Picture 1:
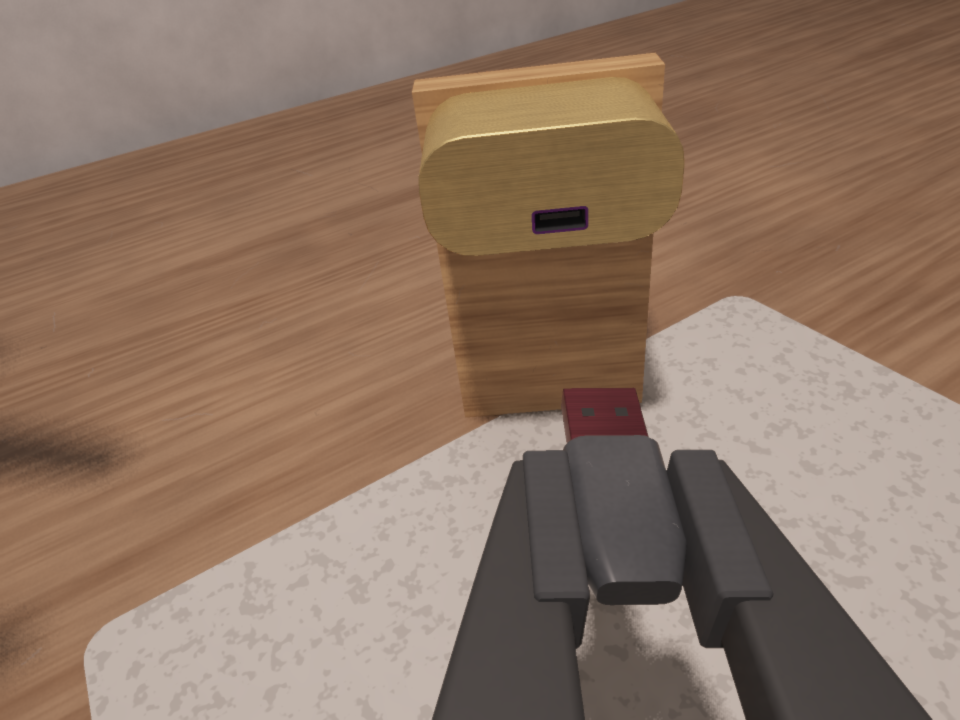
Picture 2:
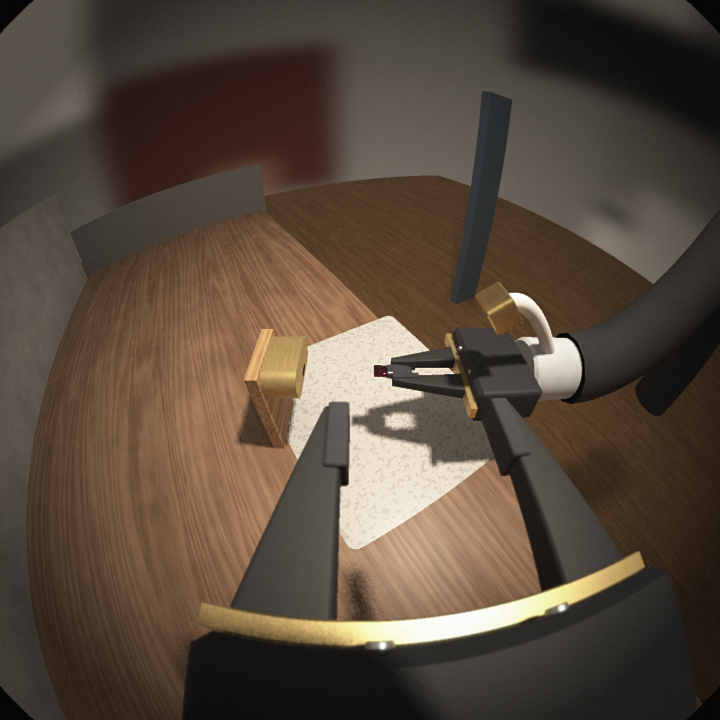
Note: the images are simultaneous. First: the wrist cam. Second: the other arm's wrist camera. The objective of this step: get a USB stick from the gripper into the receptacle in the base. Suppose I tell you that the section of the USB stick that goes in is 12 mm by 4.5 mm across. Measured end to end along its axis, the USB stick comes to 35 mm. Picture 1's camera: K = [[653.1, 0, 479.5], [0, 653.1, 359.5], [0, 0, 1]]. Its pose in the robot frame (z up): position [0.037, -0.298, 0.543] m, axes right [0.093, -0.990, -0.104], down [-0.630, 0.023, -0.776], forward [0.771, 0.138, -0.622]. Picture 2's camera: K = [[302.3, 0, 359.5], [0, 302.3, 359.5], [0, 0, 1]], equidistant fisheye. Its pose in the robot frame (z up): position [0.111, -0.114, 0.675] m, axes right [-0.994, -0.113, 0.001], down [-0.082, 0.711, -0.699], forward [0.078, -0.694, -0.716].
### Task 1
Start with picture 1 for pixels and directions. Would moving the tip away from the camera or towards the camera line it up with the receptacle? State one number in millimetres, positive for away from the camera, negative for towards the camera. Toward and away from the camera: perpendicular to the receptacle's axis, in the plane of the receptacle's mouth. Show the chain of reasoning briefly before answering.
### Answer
Picture 1: tip at [597, 396], receptacle at [560, 220]
Picture 2: tip at [373, 370], receptacle at [303, 370]
Let g be the gap along the axis, d the offset away from picture 1's camera, and s the offset to the right in picture 1
s ≈ -0.4 mm
In picture 1 it looks 29.6 mm out along the axis: 0.46 g + 0.89 d = 29.6
In picture 2 it looks 64.1 mm out along the axis: 0.98 g + 0.16 d + 0.1 s = 64.1
Solving: g = 65.6 mm, d = -0.6 mm
So: 0.6
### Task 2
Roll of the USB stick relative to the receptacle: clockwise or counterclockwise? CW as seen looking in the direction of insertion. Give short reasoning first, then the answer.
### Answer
Across its tip, its midline runs from [561, 397] to [633, 396]
Matched to the receptacle, that would run from [561, 399] to [633, 393]
So it's rolled about 6° clockwise
So: Clockwise
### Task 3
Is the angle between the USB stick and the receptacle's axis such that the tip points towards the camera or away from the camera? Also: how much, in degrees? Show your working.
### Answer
If it were straight, the USB stick would be seen about 43° from end-on
It's seen about 46° from end-on
Its back end leans 46 - 43 = 3° away from the camera, so its tip points towards the camera
So: Towards, 3°
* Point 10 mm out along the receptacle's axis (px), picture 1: [564, 239]
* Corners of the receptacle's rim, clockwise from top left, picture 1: [534, 213], [585, 208], [585, 227], [535, 231]
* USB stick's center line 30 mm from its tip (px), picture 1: [631, 556]
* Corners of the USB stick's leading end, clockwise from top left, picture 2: [373, 364], [374, 373], [373, 377], [373, 368]
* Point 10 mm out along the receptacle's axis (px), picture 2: [314, 370]
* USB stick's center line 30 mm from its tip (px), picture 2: [405, 372]
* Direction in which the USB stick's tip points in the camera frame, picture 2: [-1.00, -0.04, -0.03]
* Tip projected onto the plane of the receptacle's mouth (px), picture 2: [303, 370]
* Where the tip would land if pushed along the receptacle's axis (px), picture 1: [557, 218]
